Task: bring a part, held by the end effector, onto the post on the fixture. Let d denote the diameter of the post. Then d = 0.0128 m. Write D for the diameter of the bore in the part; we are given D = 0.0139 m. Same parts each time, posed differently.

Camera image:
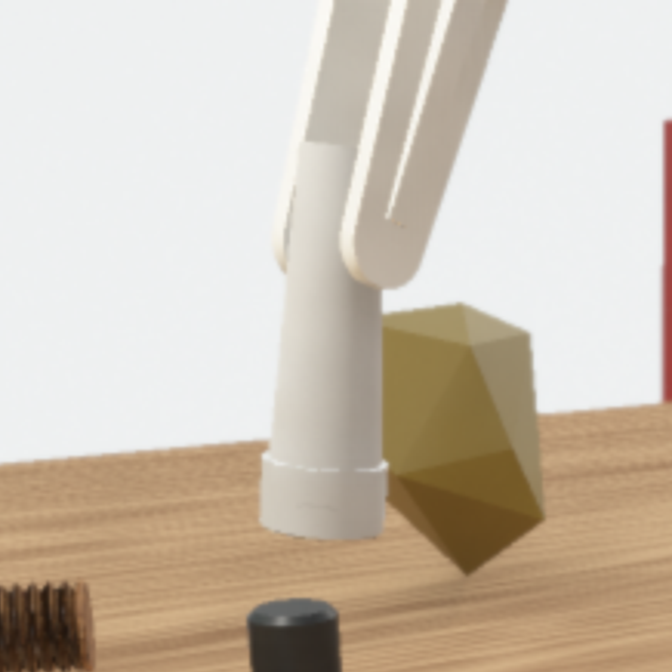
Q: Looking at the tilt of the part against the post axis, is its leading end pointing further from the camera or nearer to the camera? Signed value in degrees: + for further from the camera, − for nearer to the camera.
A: 2

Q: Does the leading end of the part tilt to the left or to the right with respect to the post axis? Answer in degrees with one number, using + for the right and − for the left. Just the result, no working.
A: -7

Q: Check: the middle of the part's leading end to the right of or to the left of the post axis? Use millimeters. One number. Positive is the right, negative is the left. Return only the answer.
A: 5

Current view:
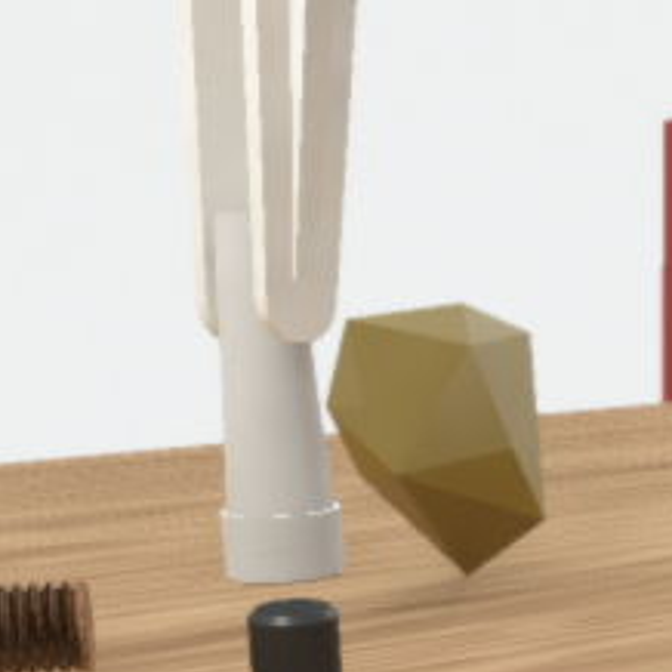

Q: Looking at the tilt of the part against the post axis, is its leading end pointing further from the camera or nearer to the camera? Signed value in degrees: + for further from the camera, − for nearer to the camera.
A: -2

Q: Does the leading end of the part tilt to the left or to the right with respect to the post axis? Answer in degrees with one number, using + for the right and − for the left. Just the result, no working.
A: 1

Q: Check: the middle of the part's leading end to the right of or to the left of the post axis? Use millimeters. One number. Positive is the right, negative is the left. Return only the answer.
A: 0

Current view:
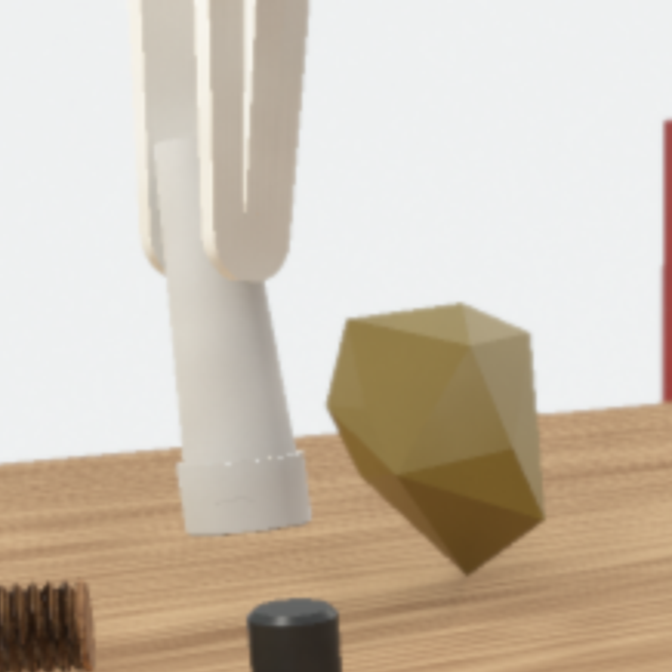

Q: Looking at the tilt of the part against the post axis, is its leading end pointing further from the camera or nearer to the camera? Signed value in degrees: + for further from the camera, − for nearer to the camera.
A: -5

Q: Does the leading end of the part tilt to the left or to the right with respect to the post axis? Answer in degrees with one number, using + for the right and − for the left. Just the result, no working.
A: 3

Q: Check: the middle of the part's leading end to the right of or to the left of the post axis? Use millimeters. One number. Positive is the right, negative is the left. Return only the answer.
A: -5

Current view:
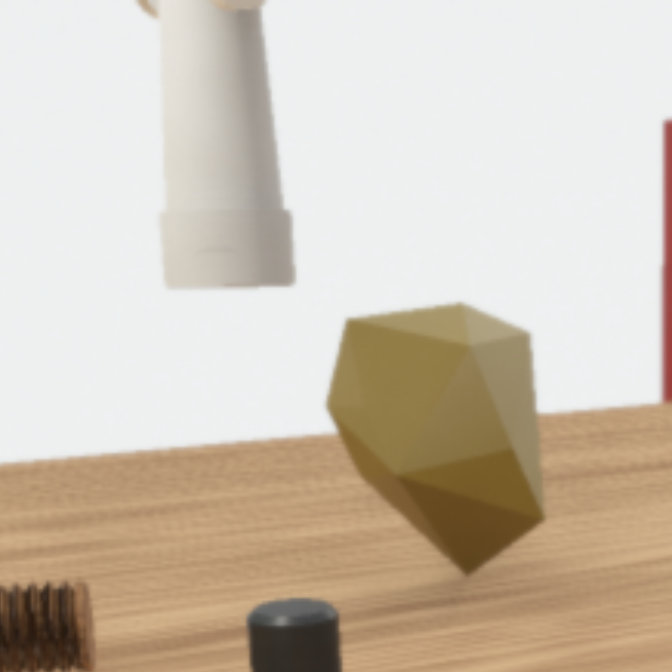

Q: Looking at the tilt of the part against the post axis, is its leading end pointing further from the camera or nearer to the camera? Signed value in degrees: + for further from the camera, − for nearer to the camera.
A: -1

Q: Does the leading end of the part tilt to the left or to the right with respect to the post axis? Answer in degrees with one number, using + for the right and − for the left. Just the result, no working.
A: 0

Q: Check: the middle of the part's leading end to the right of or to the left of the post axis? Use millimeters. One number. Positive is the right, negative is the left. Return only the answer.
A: -5

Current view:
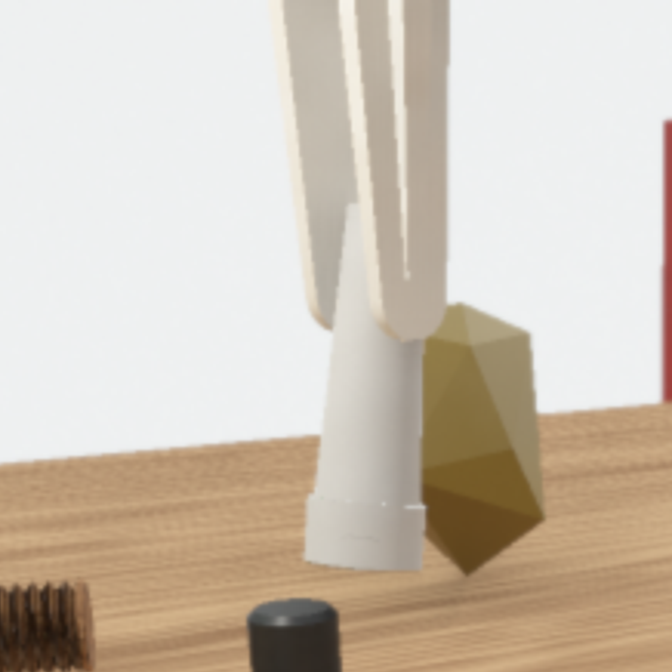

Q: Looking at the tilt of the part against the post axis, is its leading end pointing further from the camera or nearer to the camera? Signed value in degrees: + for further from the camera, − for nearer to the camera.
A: -7

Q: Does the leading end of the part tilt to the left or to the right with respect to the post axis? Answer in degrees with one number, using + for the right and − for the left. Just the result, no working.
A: -7

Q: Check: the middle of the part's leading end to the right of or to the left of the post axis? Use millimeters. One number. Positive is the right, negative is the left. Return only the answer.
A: 10

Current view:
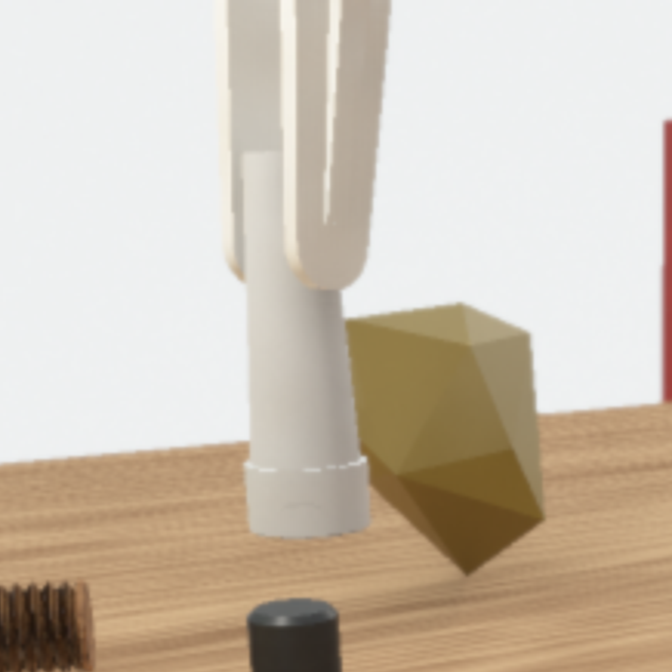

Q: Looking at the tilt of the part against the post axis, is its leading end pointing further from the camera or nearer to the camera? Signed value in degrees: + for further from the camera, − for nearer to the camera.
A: -1

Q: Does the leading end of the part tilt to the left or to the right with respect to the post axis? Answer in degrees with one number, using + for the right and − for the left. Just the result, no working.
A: 0

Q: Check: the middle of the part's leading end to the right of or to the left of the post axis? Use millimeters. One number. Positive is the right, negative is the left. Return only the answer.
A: 3

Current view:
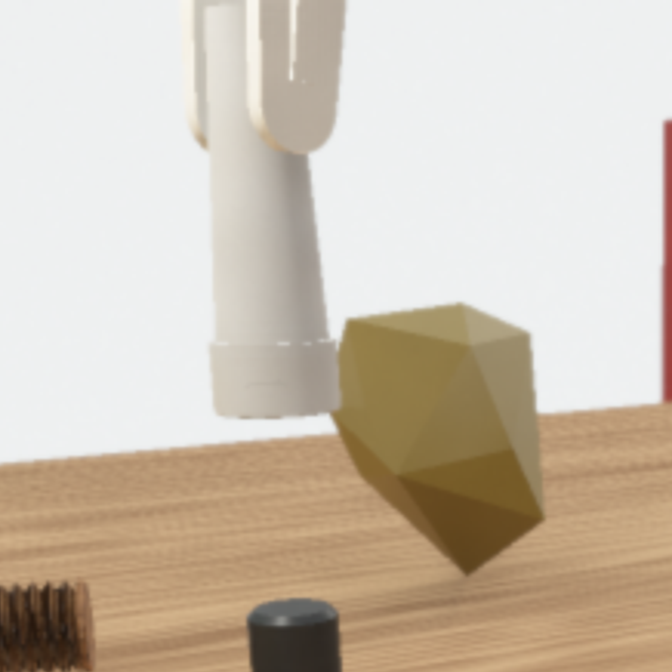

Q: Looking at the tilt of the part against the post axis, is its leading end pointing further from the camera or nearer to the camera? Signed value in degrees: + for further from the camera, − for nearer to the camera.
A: 0

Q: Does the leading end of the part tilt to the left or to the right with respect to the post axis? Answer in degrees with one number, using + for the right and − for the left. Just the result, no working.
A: 0

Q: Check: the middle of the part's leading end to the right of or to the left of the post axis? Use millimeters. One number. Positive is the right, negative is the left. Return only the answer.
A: 0

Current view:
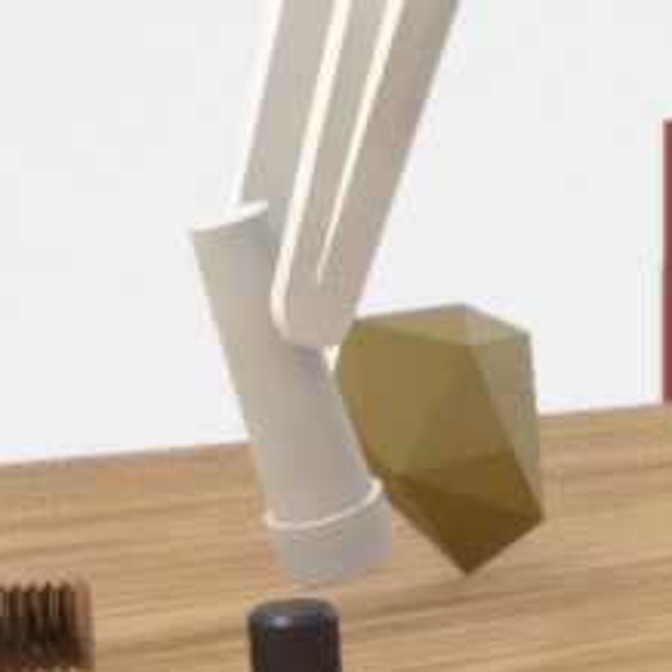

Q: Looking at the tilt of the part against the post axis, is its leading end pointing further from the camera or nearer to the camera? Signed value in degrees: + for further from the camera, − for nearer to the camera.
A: 10

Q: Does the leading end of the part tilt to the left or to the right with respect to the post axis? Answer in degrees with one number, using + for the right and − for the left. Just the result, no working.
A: 14

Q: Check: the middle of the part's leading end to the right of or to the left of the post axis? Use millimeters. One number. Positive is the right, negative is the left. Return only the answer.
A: 8
